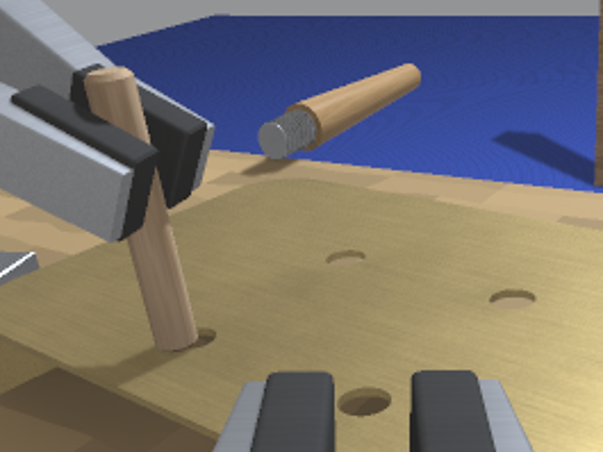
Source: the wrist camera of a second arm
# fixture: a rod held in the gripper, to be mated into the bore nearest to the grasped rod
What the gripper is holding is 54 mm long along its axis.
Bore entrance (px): (193, 338)
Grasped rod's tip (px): (177, 345)
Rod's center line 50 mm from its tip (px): (113, 94)
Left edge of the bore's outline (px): (170, 343)
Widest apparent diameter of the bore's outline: 47 px
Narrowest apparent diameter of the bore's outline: 20 px
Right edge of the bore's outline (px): (216, 333)
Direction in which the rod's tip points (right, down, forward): [0.11, 0.85, 0.51]
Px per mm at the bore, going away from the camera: 2.1
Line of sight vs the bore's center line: 64°
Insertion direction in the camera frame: [0.10, 0.85, 0.52]
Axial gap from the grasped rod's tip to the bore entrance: 0.2 mm
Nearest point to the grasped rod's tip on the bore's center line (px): (193, 337)
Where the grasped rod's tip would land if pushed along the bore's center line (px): (178, 345)
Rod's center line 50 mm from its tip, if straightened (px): (117, 94)

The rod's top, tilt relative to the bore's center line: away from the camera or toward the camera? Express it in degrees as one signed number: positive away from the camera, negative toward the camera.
1

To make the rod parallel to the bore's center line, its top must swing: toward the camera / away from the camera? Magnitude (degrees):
Toward, 1°
